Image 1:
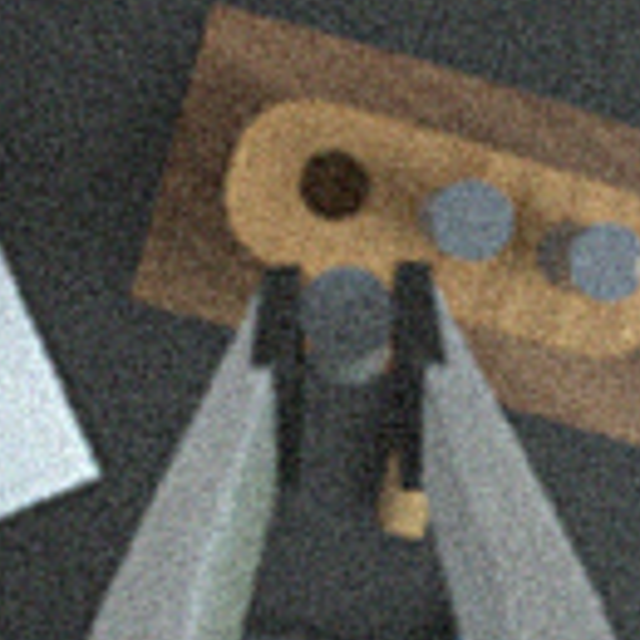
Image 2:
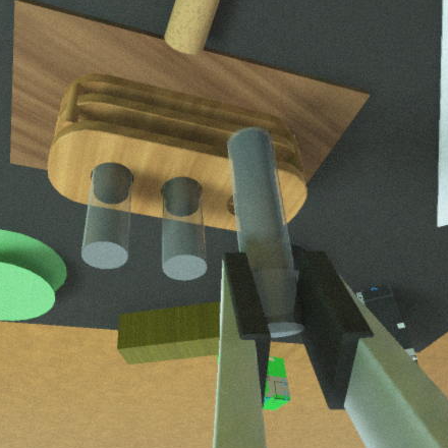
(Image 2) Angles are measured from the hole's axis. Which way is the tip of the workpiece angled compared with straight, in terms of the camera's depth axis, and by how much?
Toward the camera, 11°
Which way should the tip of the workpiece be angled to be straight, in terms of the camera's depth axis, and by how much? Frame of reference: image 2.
Away from the camera, 11°
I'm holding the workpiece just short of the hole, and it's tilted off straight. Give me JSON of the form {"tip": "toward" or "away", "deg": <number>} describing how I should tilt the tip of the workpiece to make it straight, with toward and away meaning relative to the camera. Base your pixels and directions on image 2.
{"tip": "away", "deg": 11}
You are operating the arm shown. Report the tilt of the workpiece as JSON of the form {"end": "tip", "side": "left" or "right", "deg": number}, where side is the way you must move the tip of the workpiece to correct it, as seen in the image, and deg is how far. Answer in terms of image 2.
{"end": "tip", "side": "left", "deg": 2}
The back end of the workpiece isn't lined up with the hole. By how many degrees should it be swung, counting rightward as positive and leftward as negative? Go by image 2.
+2°
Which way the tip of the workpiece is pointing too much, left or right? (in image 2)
It points too much to the right.
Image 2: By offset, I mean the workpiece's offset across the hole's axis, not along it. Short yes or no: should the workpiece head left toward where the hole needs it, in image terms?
Yes
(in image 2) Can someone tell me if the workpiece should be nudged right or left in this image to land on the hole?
It should be nudged left.
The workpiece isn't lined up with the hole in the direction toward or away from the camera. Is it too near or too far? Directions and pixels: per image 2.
Too near
